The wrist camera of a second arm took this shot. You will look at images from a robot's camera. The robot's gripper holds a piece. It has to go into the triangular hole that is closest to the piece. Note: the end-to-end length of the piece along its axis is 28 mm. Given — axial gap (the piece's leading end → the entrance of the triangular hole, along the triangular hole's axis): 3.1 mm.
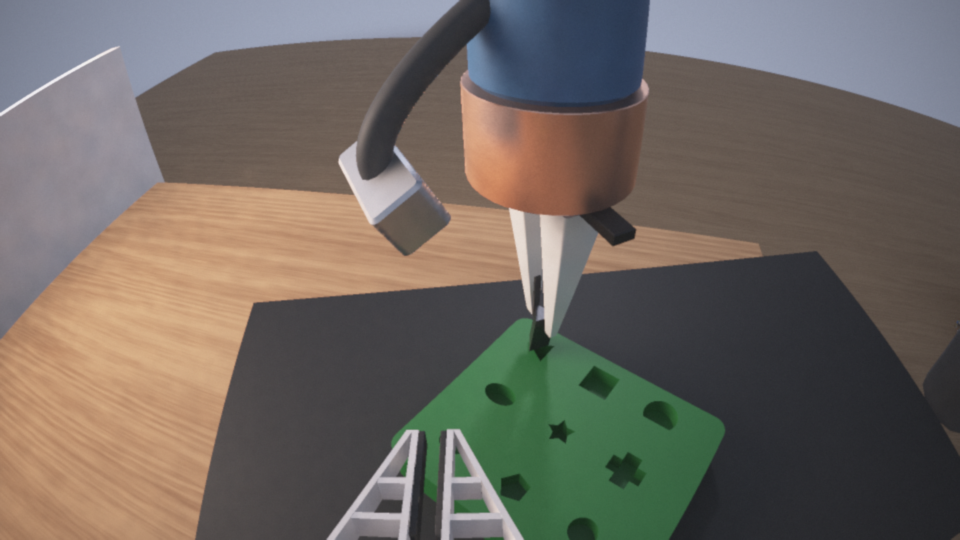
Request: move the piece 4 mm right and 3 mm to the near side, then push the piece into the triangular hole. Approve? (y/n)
No. Tilt the piece's rear end 6° left, pivoting on its leading end. Roll it 26° counterclockwise, as seen from its rear end. Then make that move, and guide it straight in.
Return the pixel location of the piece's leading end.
(535, 343)
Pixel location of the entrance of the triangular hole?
(541, 350)
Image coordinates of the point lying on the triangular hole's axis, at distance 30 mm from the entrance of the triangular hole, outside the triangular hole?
(544, 317)
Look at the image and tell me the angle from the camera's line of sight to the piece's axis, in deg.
42°
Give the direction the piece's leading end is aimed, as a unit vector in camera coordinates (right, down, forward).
[-0.08, 0.76, 0.65]
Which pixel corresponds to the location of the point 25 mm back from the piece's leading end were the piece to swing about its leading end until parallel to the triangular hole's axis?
(538, 316)
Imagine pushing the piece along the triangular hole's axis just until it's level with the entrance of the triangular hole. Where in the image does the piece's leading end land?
(535, 346)
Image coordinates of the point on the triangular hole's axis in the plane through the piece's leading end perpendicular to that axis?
(541, 347)
